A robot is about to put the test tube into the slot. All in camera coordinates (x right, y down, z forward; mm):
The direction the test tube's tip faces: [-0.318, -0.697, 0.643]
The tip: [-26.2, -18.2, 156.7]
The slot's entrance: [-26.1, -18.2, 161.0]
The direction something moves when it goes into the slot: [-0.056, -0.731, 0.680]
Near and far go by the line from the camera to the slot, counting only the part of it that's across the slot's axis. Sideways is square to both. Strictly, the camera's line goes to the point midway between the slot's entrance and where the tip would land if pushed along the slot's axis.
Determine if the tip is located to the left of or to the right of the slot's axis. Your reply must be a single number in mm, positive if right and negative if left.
-1

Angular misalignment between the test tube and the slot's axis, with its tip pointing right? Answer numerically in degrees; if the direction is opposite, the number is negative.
-15

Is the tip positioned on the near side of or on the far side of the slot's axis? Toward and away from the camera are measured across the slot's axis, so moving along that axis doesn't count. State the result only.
near side
